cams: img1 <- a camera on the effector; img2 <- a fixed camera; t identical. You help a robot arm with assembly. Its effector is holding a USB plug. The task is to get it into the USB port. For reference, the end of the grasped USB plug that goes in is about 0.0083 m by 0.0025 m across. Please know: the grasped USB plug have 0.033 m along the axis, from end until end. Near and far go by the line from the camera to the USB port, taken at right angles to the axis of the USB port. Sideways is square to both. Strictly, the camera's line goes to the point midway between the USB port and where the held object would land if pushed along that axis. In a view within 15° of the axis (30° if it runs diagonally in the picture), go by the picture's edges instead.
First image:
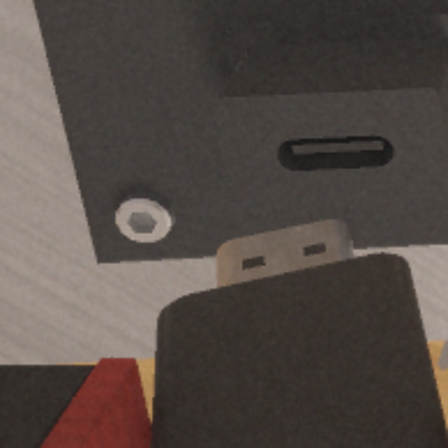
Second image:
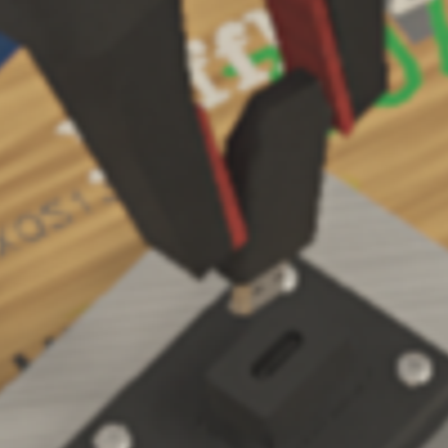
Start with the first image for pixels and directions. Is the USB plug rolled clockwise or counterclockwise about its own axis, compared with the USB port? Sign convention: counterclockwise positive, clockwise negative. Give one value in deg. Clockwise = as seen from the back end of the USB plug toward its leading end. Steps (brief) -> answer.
Across its leading end, its midline runs from (217, 257) to (348, 229)
Matched to the USB port, that would run from (217, 257) to (348, 228)
So it's rolled about 1° clockwise
Answer: -1

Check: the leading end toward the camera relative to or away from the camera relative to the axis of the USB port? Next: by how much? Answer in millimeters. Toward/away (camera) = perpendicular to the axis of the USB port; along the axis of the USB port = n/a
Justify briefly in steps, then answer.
The first image: leading end at (284, 242), USB port at (335, 153)
The second image: leading end at (258, 298), USB port at (276, 354)
Let g be the gap along the axis, d the offset away from the first image's camera, and s the offset to the right in the first image
s ≈ -0.8 mm
In the first image it looks 6.4 mm out along the axis: 0.57 g + 0.82 d + 0.01 s = 6.4
In the second image it looks 7.1 mm out along the axis: 0.57 g - 0.8 d + 0.18 s = 7.1
Solving: g = 12.0 mm, d = -0.5 mm
Answer: toward, 0.5 mm

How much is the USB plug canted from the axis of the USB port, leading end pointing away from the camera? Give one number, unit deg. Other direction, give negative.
8
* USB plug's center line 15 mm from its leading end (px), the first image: (297, 394)
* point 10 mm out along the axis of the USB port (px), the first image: (300, 235)
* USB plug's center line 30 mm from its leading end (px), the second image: (281, 107)
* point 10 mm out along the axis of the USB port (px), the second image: (267, 308)
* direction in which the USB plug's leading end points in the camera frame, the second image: [-0.19, 0.70, 0.69]
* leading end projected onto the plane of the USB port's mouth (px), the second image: (269, 353)
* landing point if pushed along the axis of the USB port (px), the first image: (327, 143)
